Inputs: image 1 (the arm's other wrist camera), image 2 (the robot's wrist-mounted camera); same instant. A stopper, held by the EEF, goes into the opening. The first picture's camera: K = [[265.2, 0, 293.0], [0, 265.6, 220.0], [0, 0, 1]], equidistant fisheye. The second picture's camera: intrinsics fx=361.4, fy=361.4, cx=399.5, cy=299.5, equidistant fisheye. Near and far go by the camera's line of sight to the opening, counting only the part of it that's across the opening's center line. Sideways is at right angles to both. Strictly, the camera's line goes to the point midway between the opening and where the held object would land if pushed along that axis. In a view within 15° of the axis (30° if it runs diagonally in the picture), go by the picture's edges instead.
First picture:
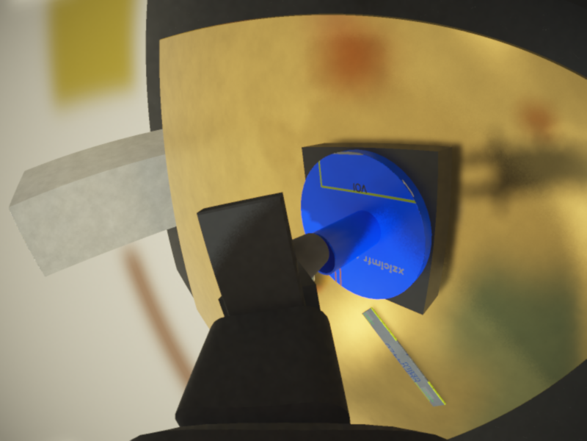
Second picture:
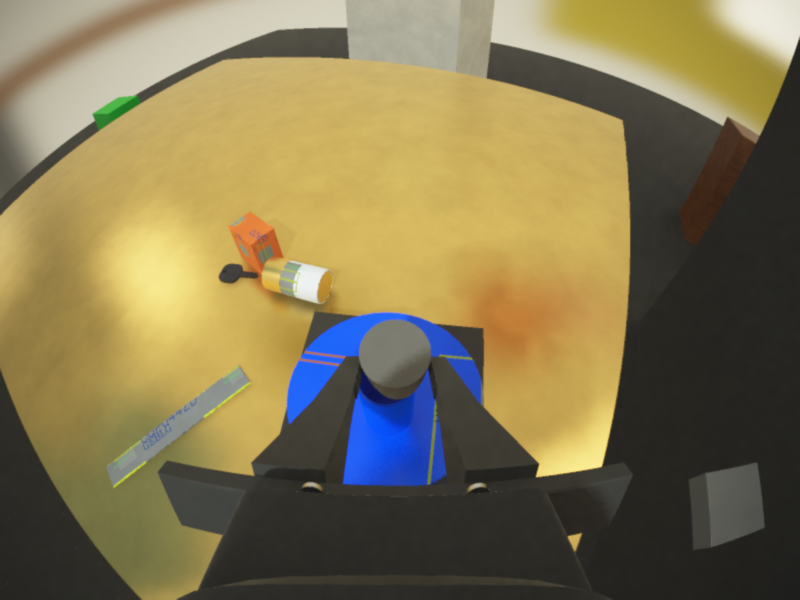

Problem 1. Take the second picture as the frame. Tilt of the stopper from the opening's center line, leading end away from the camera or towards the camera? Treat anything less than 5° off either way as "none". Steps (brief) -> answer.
Leading end at [397, 376]
30 mm back along its center line: [395, 358]
If it were straight, that would be at [396, 347]
The difference has a component of 10.9 px towards the camera
At about 2.03 px/mm, that's 10.9 / 2.03 = 5.4 mm
Its tail end leans asin(5.4 / 30) = 10° that way, so its leading end points away from the camera
Answer: Away
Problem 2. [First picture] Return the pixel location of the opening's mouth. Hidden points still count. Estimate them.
[319, 254]
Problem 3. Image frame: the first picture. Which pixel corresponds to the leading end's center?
[314, 249]
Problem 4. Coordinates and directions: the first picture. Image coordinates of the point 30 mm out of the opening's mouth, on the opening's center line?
[285, 273]
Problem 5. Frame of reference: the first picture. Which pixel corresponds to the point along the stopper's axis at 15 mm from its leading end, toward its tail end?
[300, 259]
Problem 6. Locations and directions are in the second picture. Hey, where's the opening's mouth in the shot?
[385, 378]
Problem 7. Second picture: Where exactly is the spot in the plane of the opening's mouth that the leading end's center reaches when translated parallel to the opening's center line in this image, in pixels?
[397, 380]
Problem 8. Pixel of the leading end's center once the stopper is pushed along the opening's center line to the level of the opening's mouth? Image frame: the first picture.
[319, 246]
